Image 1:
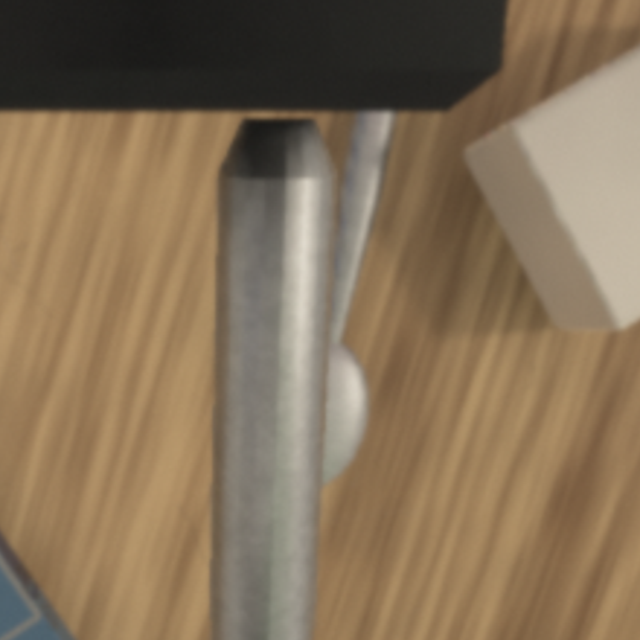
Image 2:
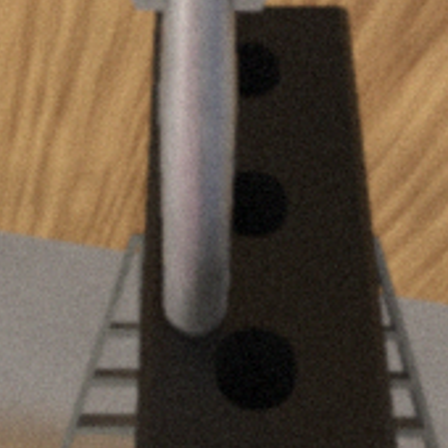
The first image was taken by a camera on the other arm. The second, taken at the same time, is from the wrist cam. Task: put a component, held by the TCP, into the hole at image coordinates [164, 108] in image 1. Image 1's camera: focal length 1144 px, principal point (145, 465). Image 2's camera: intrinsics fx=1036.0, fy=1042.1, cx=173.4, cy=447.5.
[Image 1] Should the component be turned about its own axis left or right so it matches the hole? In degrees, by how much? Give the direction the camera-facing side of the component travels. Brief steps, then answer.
Across its leading end, its midline runs from (243, 118) to (313, 118)
Matched to the hole, that would run from (243, 118) to (313, 118)
So it's rolled about 0°
Final answer: 0°
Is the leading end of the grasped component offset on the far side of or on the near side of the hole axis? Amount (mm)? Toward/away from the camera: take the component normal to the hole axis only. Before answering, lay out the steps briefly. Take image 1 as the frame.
Image 1: leading end at (278, 118), hole at (164, 108)
Image 2: leading end at (195, 316), hole at (255, 368)
Let g be the gap along the axis, d the offset away from image 1's camera, and s the offset to the right in image 1
s ≈ 8.1 mm
In image 1 it looks 0.7 mm out along the axis: 1.0 g - 0.01 d = 0.7
In image 2 it looks 6.8 mm out along the axis: 0.6 g + 0.79 d - 0.13 s = 6.8
Solving: g = 0.8 mm, d = 9.3 mm
Final answer: Far side, 9.3 mm
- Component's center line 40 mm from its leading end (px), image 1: (261, 607)
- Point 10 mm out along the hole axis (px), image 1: (163, 258)
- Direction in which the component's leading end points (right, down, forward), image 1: [0.00, -0.95, -0.31]
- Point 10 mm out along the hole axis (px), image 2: (259, 323)
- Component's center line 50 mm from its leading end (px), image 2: (198, 14)
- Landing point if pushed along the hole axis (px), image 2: (195, 319)
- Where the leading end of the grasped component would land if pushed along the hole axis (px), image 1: (278, 107)
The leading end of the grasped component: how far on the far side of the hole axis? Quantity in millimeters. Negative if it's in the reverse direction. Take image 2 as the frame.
8.3
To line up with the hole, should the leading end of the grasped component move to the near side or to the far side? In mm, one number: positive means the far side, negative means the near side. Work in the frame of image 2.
-8.3
